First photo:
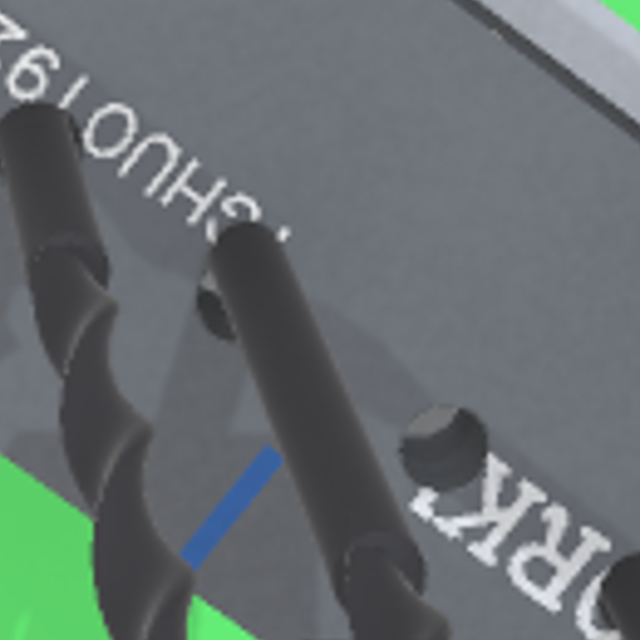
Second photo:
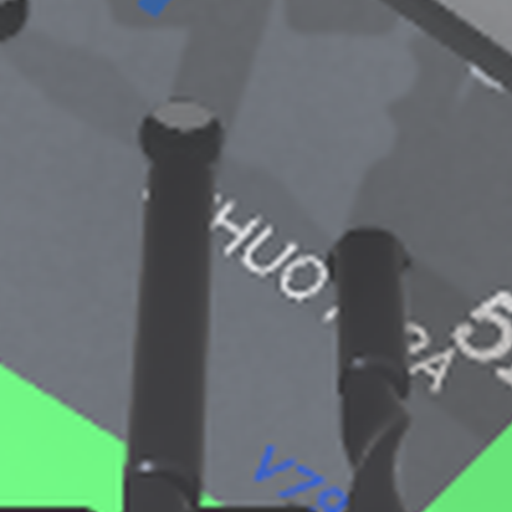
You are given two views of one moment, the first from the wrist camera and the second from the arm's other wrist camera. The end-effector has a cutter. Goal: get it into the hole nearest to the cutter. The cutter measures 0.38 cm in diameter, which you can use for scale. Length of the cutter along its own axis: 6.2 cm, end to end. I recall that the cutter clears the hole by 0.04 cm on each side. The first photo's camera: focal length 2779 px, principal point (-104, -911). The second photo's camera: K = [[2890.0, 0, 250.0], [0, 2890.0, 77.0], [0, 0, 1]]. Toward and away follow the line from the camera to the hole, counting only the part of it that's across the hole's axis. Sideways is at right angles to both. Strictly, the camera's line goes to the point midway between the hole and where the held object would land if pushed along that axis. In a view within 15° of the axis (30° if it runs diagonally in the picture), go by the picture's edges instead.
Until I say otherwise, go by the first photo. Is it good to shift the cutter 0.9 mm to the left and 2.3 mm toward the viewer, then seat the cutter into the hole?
No. That move goes the wrong way. Shift the cutter 0.9 mm to the left and 2.3 mm away from the viewer. Then push it straight in.
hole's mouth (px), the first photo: (242, 301)
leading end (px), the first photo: (245, 255)
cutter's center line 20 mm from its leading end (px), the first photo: (336, 472)
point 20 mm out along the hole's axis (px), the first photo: (331, 542)
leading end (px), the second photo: (180, 179)
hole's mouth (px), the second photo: (181, 138)
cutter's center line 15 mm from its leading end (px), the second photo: (171, 335)
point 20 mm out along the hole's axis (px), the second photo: (169, 337)
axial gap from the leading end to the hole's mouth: 0.2 mm
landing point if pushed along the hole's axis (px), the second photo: (180, 177)
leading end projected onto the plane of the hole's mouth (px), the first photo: (245, 253)
